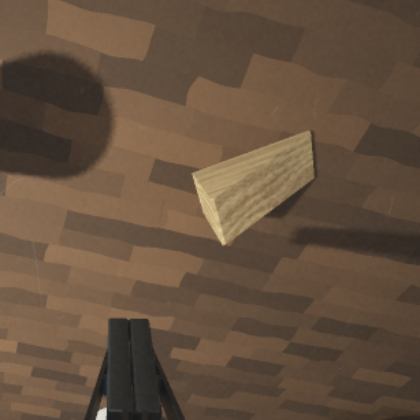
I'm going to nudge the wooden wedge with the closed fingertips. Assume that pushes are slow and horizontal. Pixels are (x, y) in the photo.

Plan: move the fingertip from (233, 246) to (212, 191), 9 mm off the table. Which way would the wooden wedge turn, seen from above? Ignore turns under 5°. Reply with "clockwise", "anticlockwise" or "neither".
clockwise
